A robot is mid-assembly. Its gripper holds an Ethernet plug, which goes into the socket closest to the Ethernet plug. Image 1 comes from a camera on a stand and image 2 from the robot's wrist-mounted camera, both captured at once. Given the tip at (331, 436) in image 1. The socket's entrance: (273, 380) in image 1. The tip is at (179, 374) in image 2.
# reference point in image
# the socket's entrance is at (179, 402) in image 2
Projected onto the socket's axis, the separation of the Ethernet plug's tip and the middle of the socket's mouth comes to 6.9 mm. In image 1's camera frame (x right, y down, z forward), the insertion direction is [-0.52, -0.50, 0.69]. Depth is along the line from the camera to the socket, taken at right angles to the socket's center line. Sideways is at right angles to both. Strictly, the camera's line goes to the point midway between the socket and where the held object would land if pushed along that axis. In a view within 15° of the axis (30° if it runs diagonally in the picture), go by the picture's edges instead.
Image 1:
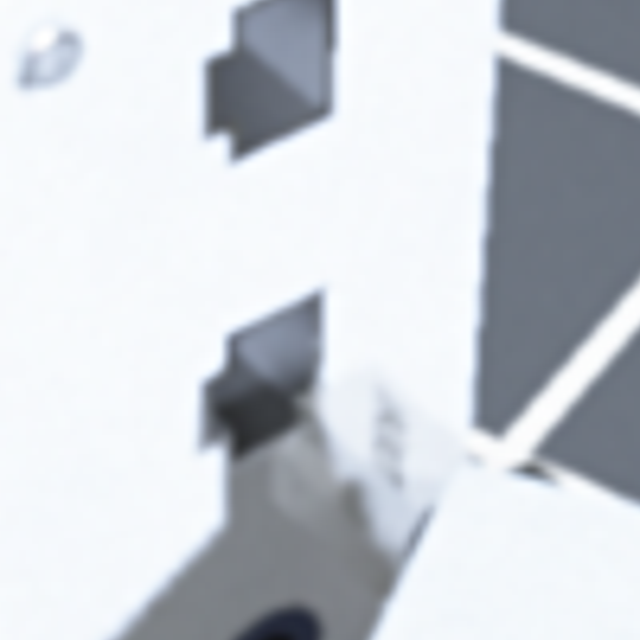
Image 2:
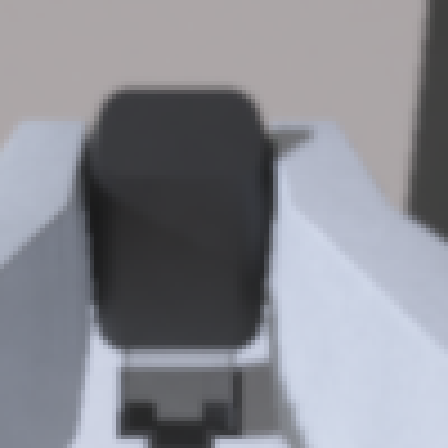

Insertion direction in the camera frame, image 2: [0.00, 0.57, 0.82]
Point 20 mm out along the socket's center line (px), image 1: (452, 548)
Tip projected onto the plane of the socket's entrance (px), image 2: (179, 403)
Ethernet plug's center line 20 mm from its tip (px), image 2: (179, 277)
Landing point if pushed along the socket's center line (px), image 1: (271, 380)
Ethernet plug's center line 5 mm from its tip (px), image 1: (376, 478)
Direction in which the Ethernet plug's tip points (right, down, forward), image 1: [-0.52, -0.50, 0.69]

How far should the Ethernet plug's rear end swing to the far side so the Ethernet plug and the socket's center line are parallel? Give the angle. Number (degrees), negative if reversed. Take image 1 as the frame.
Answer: 0.0

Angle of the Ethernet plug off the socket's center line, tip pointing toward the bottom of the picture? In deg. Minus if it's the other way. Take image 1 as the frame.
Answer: 0.0
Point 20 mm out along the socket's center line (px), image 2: (180, 312)
